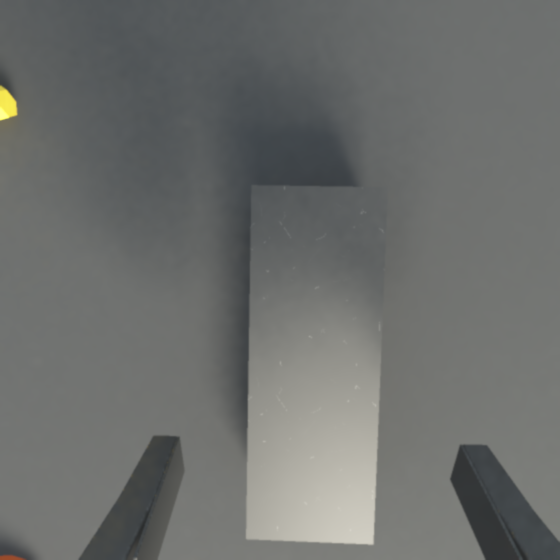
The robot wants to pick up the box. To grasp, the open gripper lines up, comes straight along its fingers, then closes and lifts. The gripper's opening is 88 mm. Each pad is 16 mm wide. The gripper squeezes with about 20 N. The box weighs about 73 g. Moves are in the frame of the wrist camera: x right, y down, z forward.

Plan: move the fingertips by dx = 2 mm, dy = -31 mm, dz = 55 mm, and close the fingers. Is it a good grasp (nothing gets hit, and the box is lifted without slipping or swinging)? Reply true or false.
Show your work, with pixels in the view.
Open fingertips: (217, 333) and (402, 337)
Their height above the table: 8 mm
Way in: clear.
The fingers overlap it by 38 mm from their tips.
Width at the pads: 50 mm
Once gripped, the pads press on it head-on.
Weight: about 73 g
Center of mass: (311, 355)
The pads can hold that.
Answer: true
